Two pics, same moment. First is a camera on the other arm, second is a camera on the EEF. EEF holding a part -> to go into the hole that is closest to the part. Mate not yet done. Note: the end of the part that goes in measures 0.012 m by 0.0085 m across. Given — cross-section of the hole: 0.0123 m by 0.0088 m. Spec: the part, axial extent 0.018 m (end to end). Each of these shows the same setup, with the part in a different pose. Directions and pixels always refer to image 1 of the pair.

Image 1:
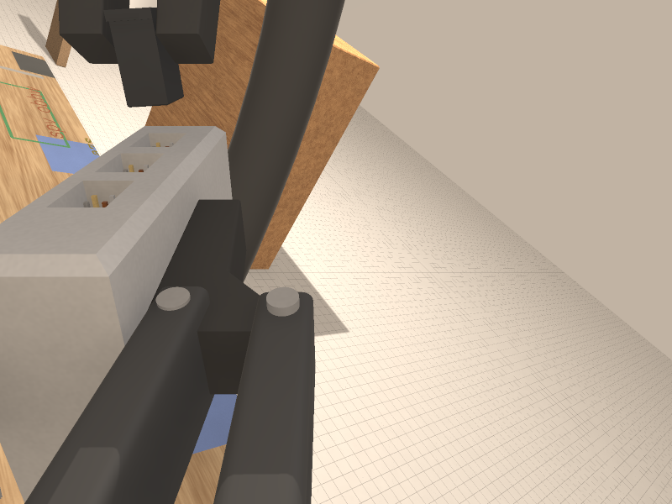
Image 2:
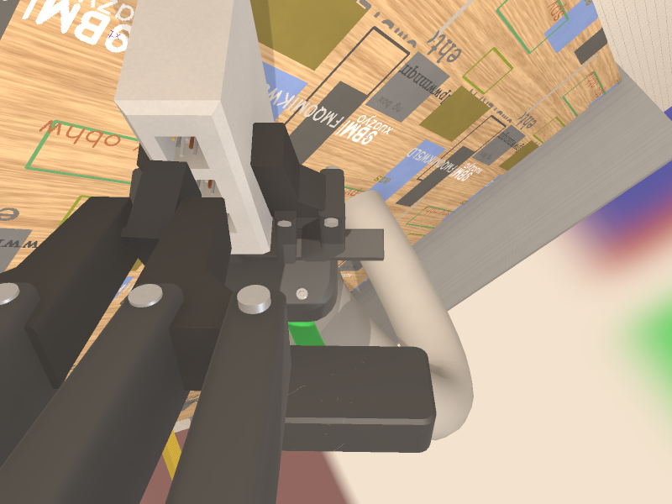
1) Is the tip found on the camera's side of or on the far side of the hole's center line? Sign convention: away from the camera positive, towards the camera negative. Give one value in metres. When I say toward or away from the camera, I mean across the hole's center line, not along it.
0.002
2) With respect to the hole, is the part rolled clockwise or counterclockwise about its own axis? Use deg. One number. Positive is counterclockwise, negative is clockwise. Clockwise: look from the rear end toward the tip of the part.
0
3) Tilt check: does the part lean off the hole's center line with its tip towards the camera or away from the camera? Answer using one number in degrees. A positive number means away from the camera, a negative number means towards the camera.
-3

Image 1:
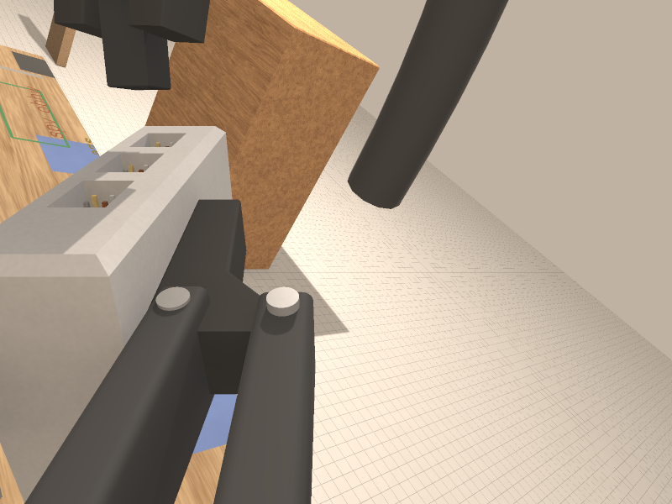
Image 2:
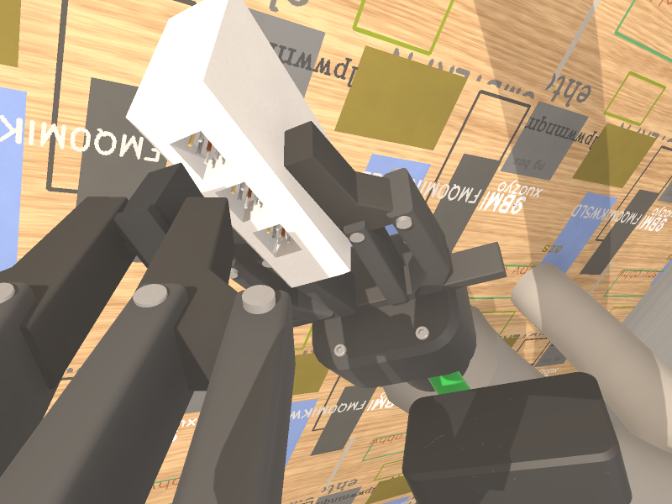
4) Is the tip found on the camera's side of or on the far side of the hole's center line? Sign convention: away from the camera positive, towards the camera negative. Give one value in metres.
0.002
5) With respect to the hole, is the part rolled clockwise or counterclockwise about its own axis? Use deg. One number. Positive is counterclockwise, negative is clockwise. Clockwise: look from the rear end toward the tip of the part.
-4
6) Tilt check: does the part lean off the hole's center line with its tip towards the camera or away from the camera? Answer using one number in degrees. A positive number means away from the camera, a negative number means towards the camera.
-11

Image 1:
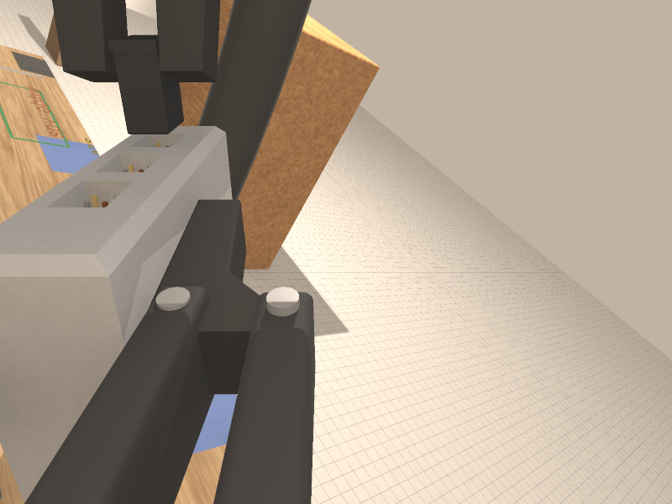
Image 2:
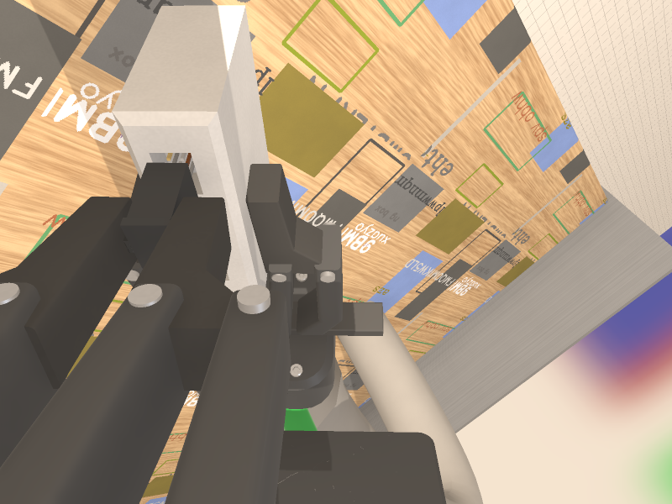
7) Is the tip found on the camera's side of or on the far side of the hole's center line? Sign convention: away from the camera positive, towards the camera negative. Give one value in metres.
0.000
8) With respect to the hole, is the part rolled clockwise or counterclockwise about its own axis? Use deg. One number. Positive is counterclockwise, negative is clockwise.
0
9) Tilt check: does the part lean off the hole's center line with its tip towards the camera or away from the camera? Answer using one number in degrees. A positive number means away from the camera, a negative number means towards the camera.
0

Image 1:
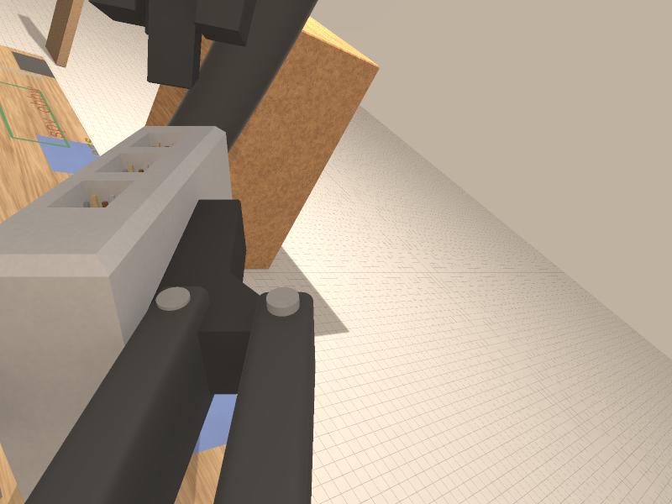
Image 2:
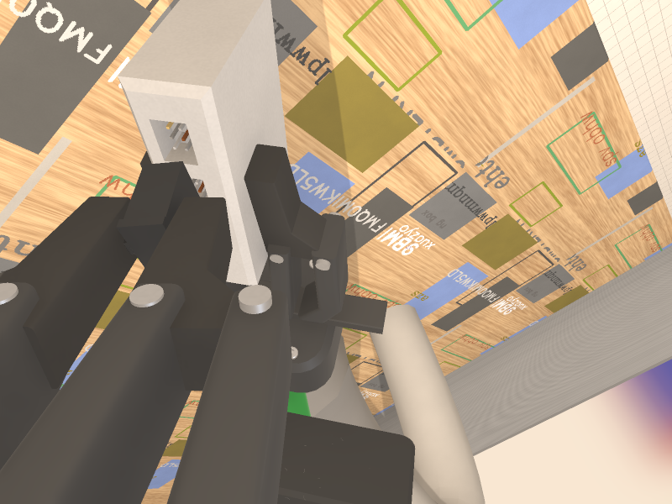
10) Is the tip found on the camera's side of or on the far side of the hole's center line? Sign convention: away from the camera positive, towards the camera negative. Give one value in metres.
-0.002
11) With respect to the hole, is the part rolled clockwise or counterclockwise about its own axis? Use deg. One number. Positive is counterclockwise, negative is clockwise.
7

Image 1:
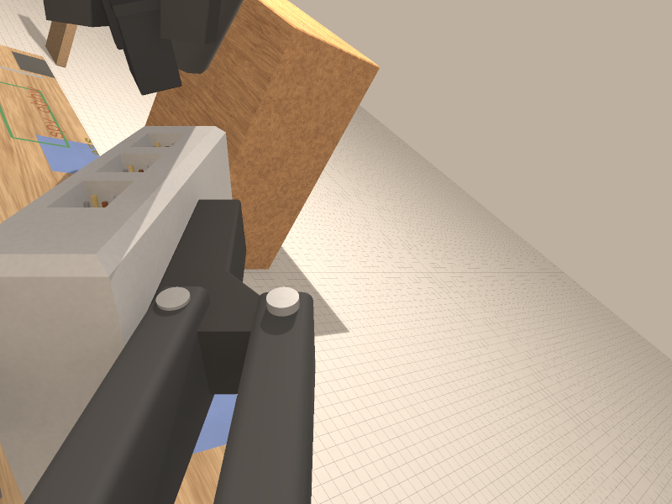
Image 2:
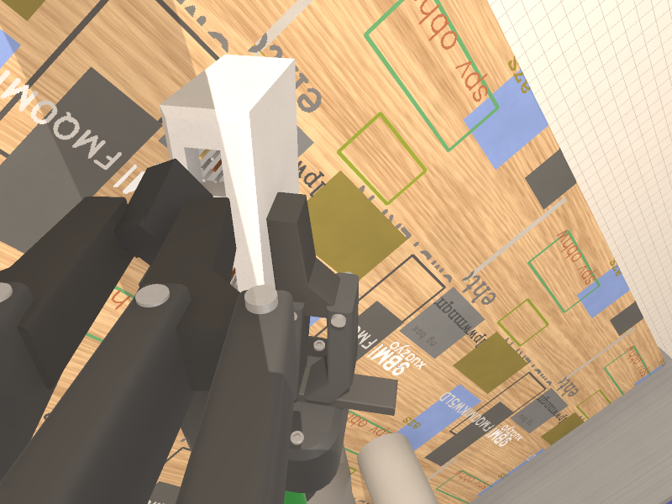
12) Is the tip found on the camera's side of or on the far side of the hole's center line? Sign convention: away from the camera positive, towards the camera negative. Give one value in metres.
0.004
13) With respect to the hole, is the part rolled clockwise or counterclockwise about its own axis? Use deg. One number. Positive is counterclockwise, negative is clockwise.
27
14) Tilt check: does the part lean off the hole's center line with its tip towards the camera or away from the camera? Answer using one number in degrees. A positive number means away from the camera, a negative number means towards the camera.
19

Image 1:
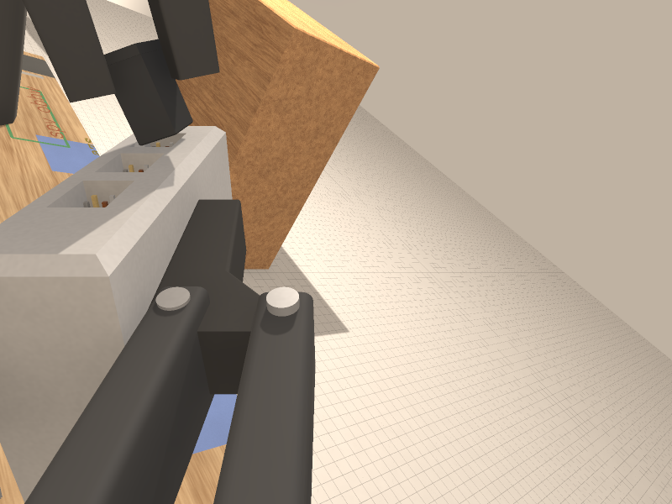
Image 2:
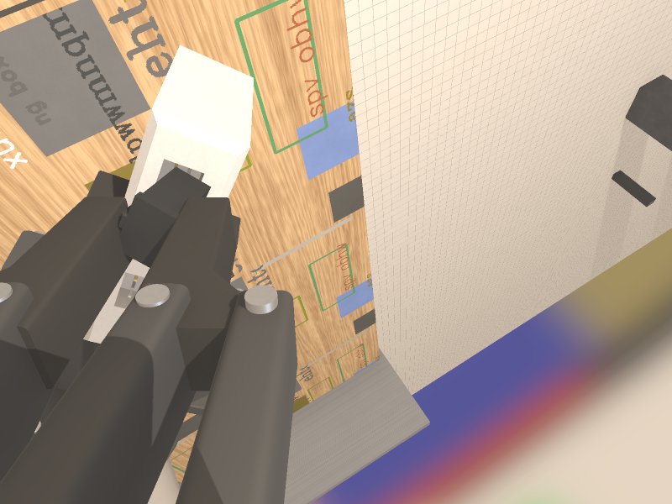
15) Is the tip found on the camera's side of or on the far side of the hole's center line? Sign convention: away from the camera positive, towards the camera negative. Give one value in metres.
-0.001
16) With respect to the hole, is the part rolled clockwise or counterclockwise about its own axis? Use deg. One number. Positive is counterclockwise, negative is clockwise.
-2
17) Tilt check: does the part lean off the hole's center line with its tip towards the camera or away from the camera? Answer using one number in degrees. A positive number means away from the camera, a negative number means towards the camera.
-7
